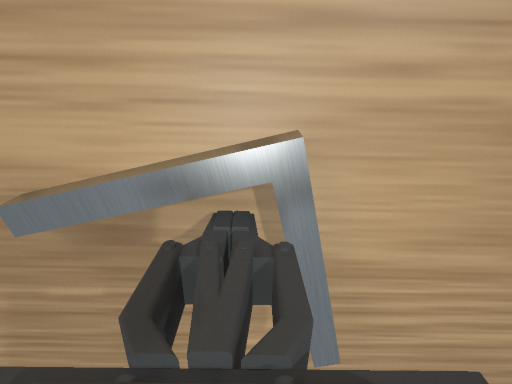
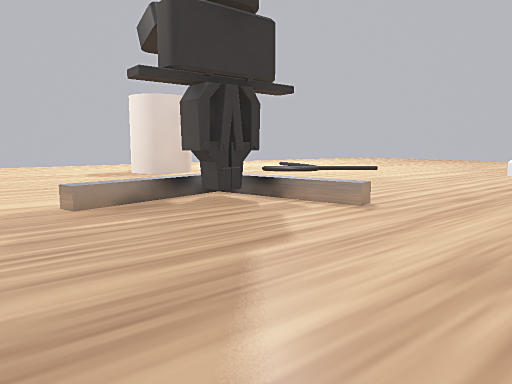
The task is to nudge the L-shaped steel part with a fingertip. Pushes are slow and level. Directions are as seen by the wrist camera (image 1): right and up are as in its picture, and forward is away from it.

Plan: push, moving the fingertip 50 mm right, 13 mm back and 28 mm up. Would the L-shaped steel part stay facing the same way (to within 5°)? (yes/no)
yes

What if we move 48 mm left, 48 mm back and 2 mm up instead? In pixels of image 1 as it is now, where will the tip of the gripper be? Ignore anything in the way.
[69, 250]
